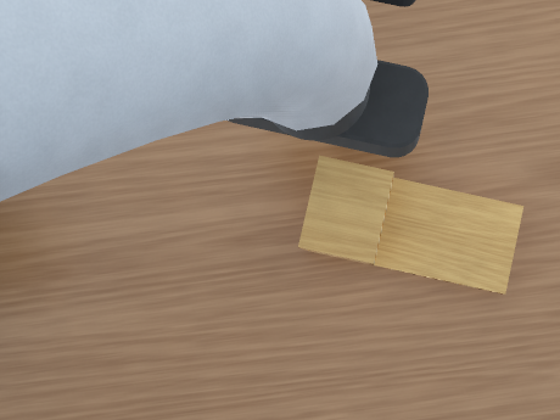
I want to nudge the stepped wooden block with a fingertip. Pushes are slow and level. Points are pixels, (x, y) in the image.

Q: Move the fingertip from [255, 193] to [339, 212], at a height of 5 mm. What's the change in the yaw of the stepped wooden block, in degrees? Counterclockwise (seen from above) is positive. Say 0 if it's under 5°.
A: 0

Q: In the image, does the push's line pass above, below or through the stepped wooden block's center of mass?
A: Through it

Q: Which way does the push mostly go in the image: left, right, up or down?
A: right
